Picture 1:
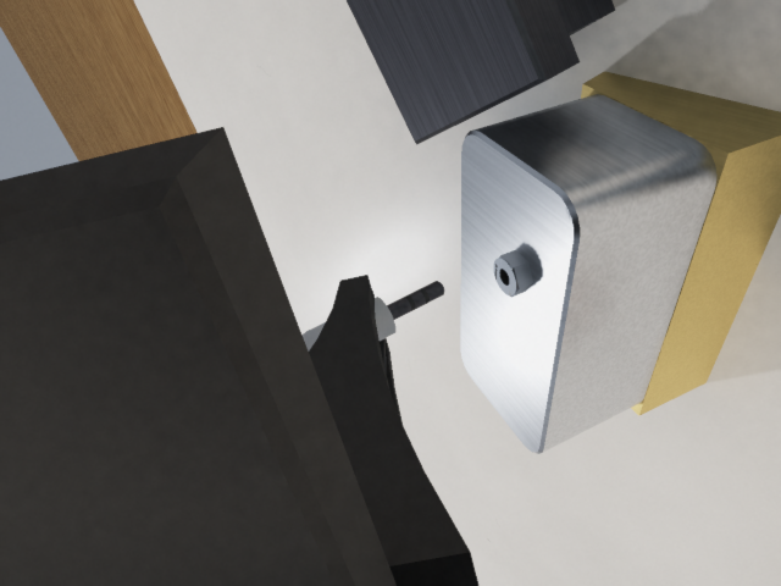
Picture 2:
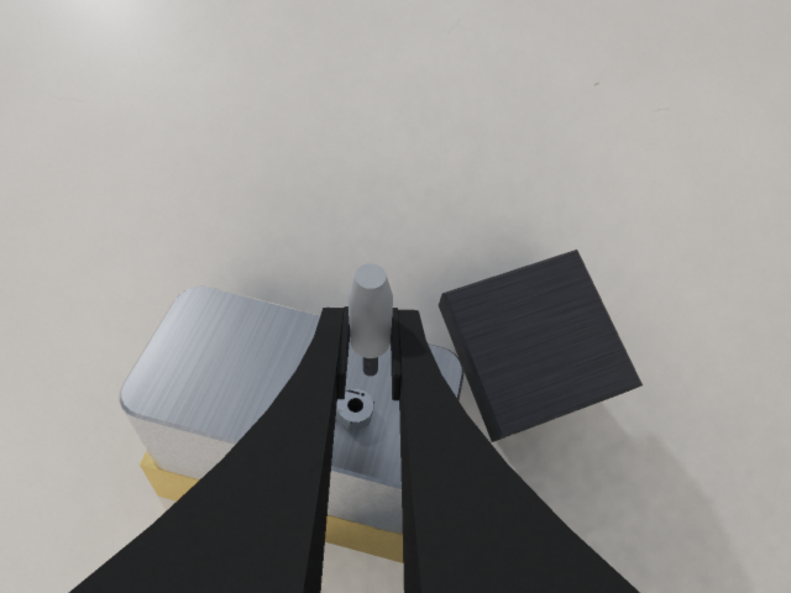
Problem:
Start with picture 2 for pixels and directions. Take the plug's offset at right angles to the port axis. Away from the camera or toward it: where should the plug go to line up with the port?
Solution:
Toward it
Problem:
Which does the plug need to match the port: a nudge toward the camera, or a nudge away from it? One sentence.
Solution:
It needs a nudge toward the camera.
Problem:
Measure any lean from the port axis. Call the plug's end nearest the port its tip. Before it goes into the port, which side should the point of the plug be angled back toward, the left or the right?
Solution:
It should be angled back toward the left.
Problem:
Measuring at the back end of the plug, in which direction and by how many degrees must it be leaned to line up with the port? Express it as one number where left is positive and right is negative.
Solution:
-4°
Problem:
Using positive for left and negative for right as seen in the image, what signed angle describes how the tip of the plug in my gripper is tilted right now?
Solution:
-4°
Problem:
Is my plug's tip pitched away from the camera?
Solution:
Yes.
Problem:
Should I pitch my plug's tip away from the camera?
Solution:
No.
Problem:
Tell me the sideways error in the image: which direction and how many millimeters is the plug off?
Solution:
Right, 2.5 mm
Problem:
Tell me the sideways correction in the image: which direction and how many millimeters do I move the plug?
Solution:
Left, 2.5 mm
